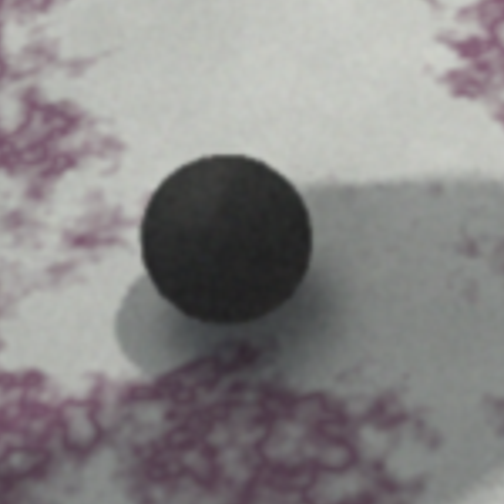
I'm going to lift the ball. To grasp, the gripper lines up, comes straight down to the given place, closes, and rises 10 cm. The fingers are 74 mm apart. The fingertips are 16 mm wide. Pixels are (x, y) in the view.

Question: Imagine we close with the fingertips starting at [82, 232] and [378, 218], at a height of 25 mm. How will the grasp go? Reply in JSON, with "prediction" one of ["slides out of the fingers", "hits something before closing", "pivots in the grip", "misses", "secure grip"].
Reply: {"prediction": "secure grip"}
